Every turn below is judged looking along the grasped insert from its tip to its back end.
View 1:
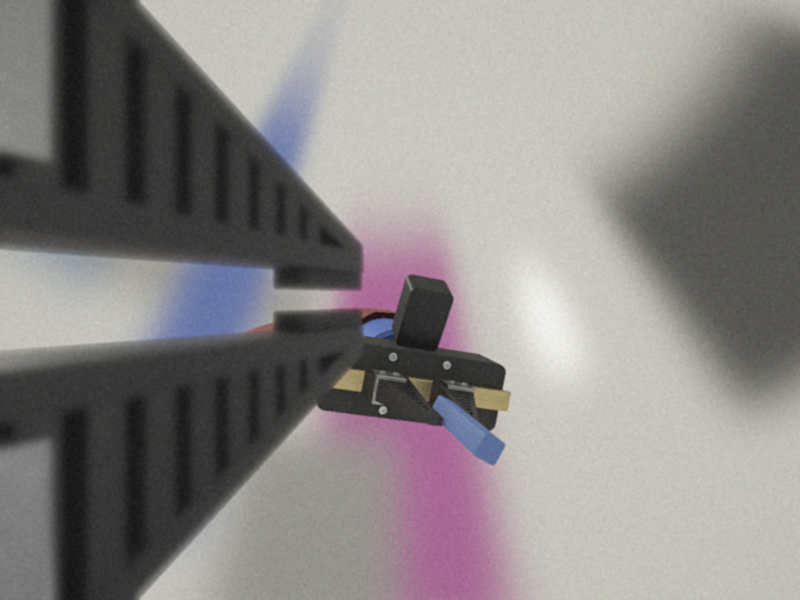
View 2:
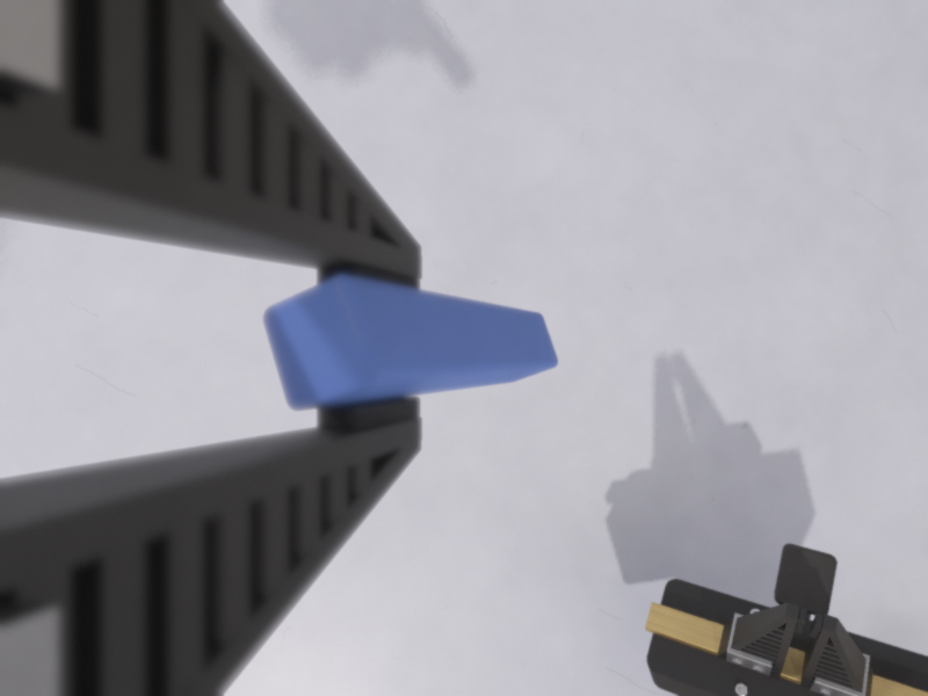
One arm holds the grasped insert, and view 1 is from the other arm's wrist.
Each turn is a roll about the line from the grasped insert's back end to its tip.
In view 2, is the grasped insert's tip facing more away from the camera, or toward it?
Away
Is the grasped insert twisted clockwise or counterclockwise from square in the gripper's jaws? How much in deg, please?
Clockwise, 20°
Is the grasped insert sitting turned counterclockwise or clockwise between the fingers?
Clockwise
